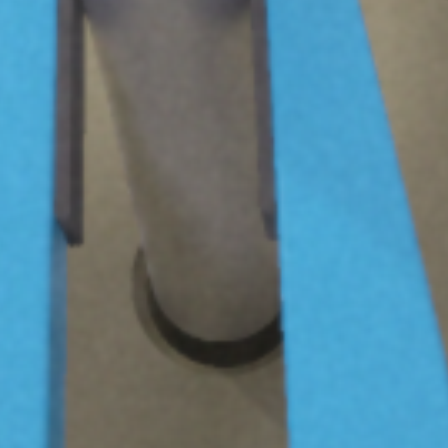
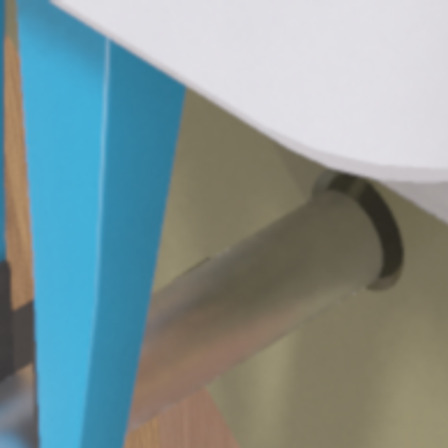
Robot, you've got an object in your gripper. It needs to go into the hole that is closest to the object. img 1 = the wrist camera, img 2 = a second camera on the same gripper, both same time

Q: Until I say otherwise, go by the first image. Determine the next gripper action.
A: It's lined up and straight, so slide it straight in.
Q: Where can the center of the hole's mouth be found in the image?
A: [222, 281]
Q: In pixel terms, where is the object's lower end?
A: [220, 269]
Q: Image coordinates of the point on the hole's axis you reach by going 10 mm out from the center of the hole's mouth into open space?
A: [209, 213]
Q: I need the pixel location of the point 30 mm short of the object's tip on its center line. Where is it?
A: [177, 39]
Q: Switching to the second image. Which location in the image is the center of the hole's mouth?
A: [356, 230]
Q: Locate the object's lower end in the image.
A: [346, 238]
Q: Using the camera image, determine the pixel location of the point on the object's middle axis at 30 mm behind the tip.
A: [92, 392]
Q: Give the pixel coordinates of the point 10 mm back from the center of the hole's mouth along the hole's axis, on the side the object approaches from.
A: [275, 279]
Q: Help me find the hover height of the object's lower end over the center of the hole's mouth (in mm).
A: 1 mm
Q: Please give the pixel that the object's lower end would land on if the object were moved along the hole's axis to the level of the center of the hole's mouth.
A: [356, 232]
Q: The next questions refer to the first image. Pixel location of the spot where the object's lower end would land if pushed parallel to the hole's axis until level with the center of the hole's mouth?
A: [222, 277]
